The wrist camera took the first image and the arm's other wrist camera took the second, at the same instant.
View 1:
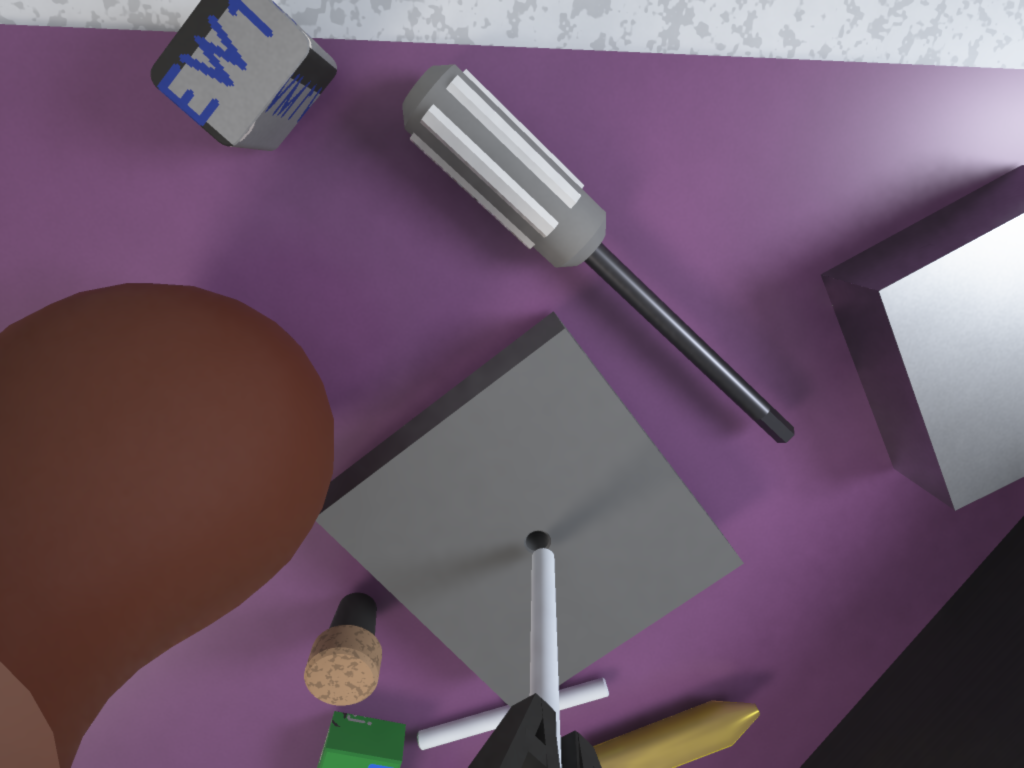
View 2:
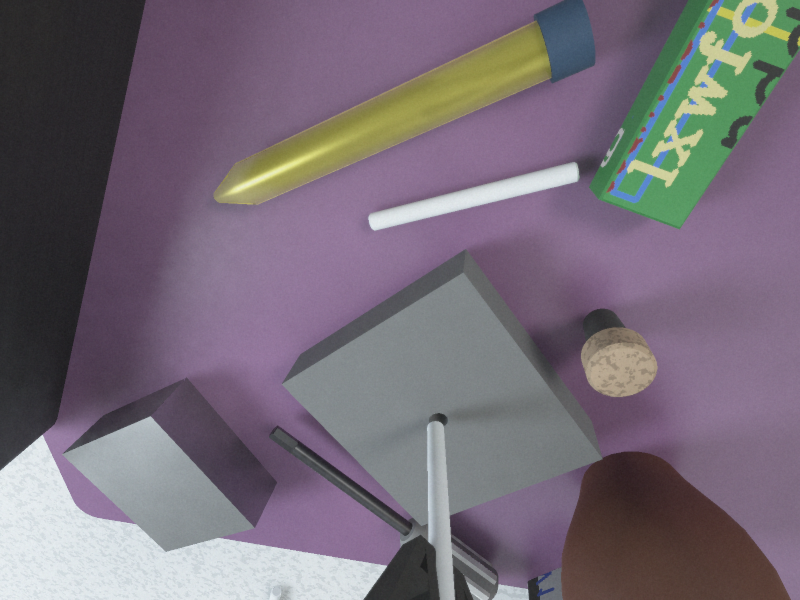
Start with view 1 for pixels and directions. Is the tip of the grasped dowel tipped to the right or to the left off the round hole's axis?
Right
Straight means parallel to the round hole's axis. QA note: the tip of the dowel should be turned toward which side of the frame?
Left
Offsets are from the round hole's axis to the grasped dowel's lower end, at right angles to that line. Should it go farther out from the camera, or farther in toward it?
Farther in toward the camera, 1 mm.
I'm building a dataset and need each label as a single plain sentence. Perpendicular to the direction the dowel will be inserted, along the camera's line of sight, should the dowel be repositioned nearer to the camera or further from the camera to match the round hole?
It should be repositioned nearer to the camera.
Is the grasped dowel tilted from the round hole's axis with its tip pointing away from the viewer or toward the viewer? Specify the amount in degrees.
Toward, 3 degrees
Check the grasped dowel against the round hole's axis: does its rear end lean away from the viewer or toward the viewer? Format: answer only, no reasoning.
Away
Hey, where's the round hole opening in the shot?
(537, 542)
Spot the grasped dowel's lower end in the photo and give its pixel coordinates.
(543, 555)
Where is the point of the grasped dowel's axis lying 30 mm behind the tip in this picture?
(544, 660)
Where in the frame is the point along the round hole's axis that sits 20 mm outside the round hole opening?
(548, 596)
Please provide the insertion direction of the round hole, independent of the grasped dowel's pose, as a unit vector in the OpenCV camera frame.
[-0.08, -0.32, 0.94]
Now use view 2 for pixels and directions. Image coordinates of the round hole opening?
(439, 421)
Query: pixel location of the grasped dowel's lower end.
(435, 426)
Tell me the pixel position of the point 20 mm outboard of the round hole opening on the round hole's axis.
(432, 470)
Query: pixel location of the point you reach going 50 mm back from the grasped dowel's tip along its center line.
(441, 580)
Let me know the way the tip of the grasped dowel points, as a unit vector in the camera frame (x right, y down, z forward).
[0.04, -0.40, 0.92]
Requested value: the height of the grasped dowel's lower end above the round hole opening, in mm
4 mm
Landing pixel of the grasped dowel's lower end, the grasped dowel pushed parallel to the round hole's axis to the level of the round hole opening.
(436, 418)
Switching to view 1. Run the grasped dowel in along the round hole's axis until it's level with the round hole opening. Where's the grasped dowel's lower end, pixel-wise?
(540, 545)
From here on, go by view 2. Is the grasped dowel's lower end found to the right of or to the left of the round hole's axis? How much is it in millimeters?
Left, 1 mm
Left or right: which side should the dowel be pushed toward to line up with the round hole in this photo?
right
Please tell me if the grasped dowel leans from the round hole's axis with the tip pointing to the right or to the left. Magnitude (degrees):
Left, 6 degrees
